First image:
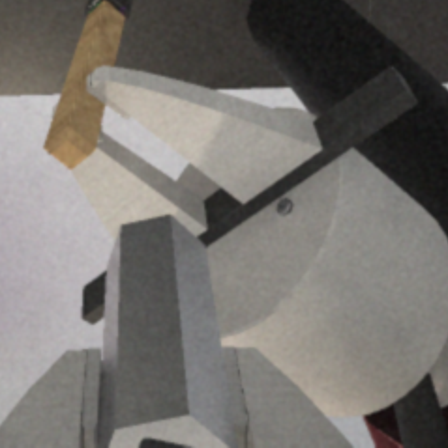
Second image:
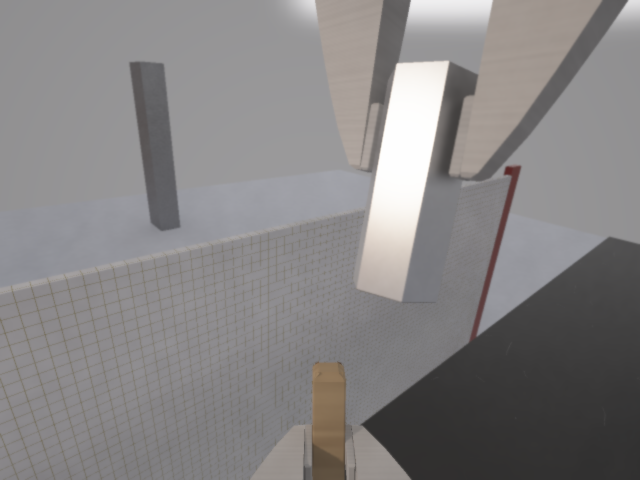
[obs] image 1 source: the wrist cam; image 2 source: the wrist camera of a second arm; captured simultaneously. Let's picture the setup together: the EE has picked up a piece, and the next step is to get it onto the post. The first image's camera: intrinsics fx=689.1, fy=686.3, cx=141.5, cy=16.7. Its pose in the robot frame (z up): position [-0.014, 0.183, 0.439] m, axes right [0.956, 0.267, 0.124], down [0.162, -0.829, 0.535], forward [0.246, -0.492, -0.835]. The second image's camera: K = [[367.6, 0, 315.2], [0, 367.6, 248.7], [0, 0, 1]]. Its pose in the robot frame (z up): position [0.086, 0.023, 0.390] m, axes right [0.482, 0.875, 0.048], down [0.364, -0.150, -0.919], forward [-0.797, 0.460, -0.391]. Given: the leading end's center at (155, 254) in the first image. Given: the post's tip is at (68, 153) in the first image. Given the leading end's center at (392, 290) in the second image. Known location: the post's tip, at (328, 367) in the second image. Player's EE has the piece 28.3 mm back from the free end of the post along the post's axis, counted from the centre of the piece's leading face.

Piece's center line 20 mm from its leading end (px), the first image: (159, 327)
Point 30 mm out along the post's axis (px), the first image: (42, 244)
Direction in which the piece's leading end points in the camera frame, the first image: [-0.01, -0.30, 0.95]
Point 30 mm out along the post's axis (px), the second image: (329, 266)
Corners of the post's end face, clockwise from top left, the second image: (315, 360), (341, 360), (343, 373), (315, 373)
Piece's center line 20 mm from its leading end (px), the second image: (408, 204)
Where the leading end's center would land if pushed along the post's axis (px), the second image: (388, 403)
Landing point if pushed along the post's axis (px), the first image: (162, 167)

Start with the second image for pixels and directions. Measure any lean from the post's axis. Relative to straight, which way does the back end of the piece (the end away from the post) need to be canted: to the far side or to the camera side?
Camera side

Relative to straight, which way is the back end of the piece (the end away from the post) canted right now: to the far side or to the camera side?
Far side

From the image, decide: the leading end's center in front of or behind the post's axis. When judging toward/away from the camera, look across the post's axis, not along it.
In front

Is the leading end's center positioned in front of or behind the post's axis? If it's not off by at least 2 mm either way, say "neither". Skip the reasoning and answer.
In front

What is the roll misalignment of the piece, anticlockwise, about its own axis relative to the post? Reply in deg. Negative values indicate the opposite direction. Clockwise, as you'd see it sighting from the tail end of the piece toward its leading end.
28

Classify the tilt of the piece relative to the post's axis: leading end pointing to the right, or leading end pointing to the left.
Left

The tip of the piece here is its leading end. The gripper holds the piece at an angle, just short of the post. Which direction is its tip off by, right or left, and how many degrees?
Left, 9 degrees

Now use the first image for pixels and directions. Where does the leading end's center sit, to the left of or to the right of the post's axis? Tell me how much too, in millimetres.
22.7 mm right
